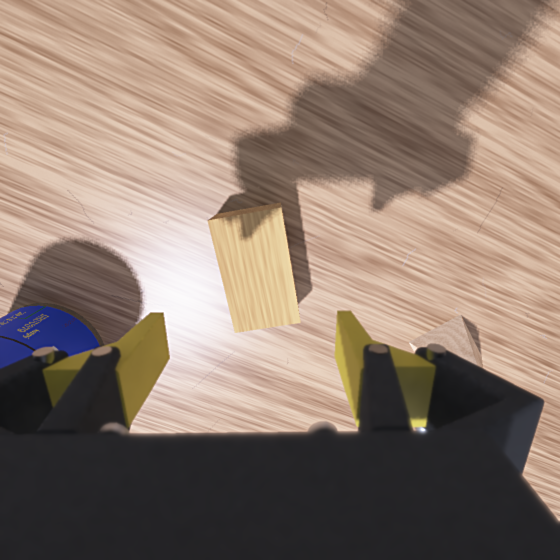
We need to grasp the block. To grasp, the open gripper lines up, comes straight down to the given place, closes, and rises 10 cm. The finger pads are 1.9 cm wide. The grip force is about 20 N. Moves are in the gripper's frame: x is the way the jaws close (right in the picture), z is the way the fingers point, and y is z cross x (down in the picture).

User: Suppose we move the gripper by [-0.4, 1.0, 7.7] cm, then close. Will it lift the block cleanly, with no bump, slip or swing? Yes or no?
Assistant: Yes
